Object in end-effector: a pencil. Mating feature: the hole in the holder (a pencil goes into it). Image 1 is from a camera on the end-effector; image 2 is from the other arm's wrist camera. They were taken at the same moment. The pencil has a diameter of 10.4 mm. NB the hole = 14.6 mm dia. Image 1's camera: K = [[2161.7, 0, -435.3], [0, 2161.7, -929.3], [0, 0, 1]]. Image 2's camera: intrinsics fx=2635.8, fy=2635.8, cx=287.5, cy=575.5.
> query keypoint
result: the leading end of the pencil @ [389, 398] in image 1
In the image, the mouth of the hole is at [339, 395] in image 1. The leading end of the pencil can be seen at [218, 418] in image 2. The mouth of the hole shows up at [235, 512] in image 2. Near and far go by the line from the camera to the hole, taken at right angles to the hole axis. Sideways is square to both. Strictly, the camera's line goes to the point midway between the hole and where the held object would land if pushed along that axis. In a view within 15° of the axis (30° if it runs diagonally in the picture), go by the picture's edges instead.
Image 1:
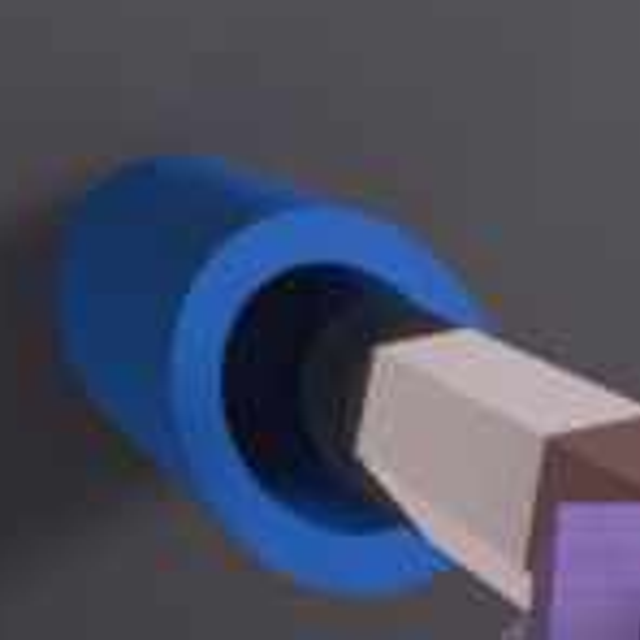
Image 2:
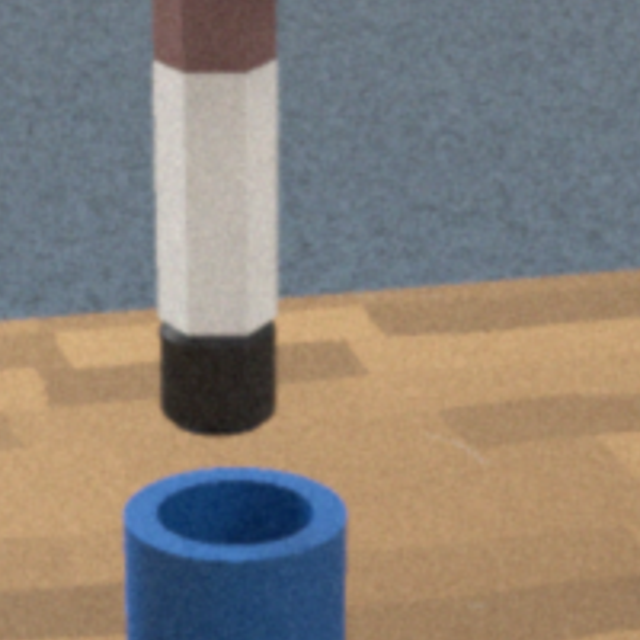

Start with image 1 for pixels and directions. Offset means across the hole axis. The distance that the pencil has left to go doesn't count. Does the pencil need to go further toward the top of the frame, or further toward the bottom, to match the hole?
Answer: Further toward the bottom
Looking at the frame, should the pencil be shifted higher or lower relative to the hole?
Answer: Lower
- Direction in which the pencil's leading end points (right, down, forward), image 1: [0.02, 0.38, 0.93]
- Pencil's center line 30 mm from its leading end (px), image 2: [215, 93]
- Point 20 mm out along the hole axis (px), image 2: [233, 307]
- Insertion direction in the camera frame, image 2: [0.00, 0.90, 0.44]
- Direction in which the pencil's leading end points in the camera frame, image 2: [0.00, 0.90, 0.44]
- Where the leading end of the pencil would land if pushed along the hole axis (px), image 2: [219, 514]
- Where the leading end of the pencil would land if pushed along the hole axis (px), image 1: [338, 368]
